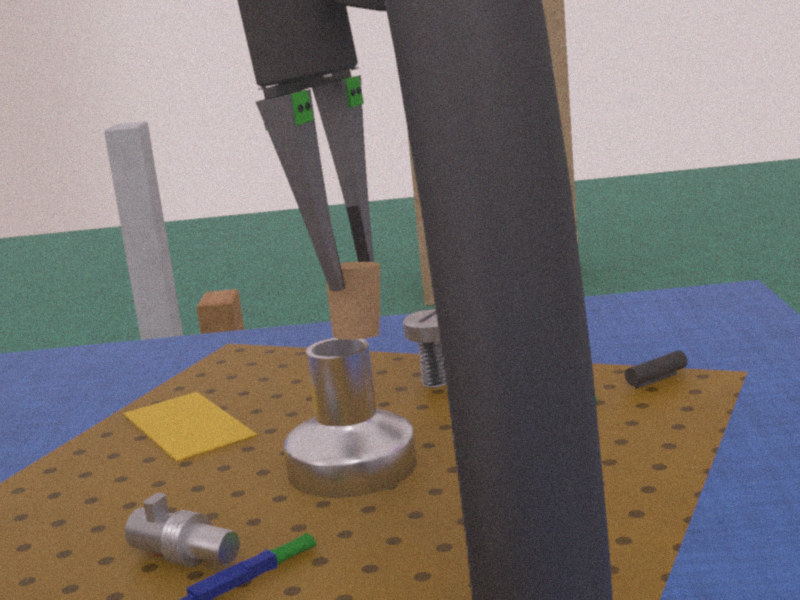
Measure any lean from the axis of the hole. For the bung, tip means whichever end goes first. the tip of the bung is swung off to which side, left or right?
left
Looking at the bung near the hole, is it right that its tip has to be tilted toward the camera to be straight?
No
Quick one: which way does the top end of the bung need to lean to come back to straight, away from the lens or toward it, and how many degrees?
Toward the lens, 7°
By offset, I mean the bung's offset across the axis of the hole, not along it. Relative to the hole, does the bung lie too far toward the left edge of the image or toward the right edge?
It lies too far toward the right edge.
